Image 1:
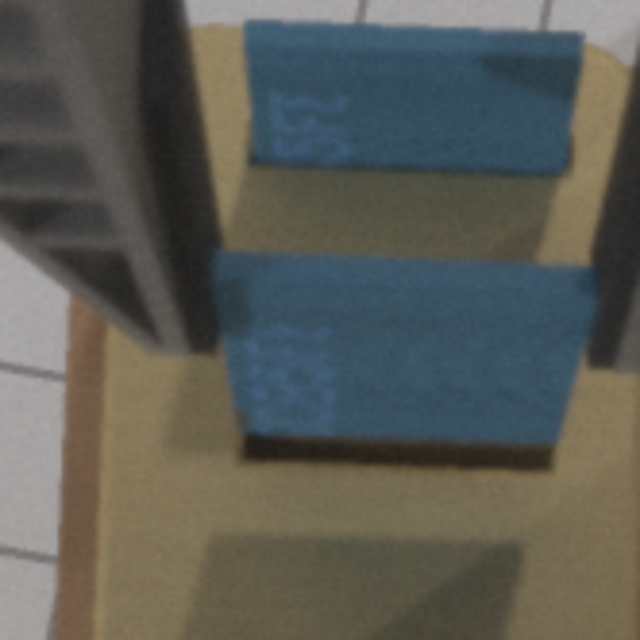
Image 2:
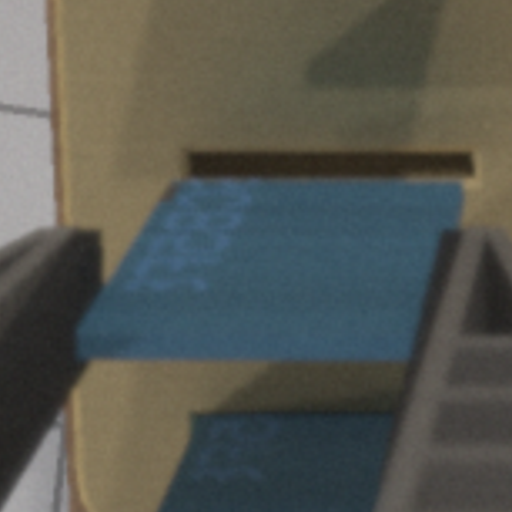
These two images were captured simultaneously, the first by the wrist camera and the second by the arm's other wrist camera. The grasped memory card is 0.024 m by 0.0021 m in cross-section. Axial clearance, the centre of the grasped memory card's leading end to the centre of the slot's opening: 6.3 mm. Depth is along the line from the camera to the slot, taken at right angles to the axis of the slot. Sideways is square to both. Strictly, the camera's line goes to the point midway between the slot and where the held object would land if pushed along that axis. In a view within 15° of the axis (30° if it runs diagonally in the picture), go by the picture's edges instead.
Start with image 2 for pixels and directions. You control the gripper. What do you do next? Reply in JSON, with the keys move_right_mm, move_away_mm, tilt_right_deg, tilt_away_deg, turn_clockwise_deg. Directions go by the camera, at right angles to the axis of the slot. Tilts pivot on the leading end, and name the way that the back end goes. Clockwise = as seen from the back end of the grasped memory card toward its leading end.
{"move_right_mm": 0.1, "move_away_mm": -0.1, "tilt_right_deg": 0, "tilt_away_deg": 0, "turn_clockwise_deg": 0}
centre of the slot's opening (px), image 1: (399, 448)
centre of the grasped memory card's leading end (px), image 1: (398, 425)
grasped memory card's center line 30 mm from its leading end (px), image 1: (405, 284)
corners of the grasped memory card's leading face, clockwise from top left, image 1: (238, 405), (559, 417), (558, 445), (237, 432)
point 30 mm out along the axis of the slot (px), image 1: (404, 317)
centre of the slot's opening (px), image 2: (330, 167)
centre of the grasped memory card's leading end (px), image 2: (318, 191)
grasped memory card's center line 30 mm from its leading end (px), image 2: (258, 335)
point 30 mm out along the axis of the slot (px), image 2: (273, 300)
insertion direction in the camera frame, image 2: [0.00, -0.17, 0.99]
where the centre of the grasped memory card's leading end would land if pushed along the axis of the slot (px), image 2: (328, 167)
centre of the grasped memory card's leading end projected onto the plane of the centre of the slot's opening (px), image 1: (397, 448)
